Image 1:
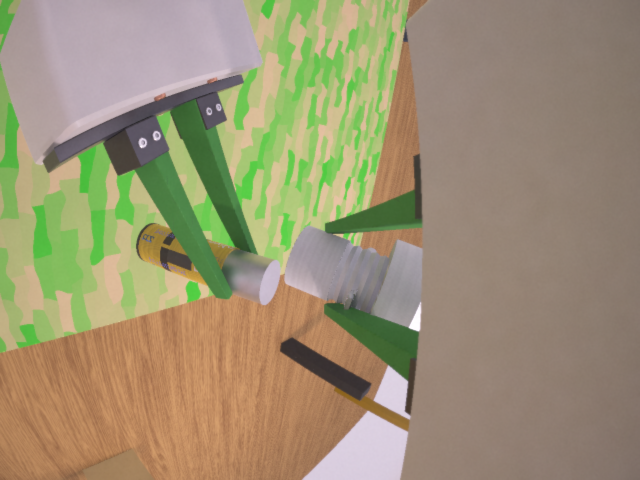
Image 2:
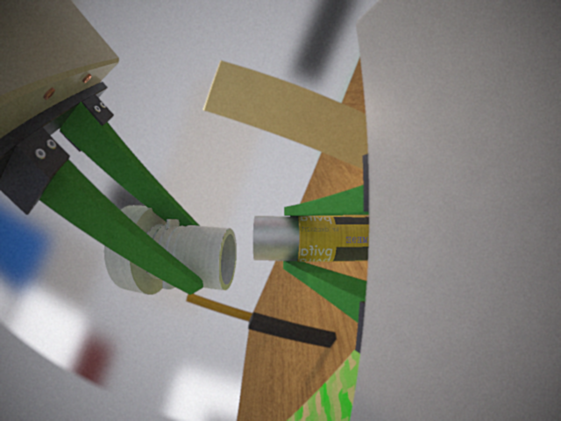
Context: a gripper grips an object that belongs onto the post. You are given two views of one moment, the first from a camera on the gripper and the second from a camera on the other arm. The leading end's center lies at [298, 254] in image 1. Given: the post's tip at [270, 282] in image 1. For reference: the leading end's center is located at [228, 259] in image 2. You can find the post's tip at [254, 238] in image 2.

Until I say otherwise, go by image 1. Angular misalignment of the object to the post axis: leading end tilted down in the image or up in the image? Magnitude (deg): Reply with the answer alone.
6° up
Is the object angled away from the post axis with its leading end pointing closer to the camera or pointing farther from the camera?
closer
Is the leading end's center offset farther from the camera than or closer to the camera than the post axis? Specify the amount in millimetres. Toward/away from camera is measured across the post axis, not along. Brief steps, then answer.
Image 1: leading end at [298, 254], post at [270, 282]
Image 2: leading end at [228, 259], post at [254, 238]
Let g be the gap along the axis, d the offset away from image 1's camera, and s the offset downward in image 1
s ≈ -18.5 mm
In image 1 it looks 9.7 mm out along the axis: 0.94 g + 0.35 d + 0.02 s = 9.7
In image 2 it looks 11.6 mm across the axis (down is positive): 0.63 d - 0.78 s = 11.6
Solving: g = 12.4 mm, d = -4.5 mm
=> 4.5 mm closer
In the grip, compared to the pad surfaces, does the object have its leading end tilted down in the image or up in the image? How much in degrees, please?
20° up
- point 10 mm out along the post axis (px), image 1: [287, 287]
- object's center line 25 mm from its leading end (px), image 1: [342, 272]
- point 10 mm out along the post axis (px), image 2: [237, 237]
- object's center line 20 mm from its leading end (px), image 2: [194, 255]
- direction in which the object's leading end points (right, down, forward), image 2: [0.99, 0.05, -0.10]
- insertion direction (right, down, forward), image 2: [1.00, 0.02, 0.03]
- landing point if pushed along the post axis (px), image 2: [252, 260]
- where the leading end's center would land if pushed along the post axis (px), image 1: [276, 249]
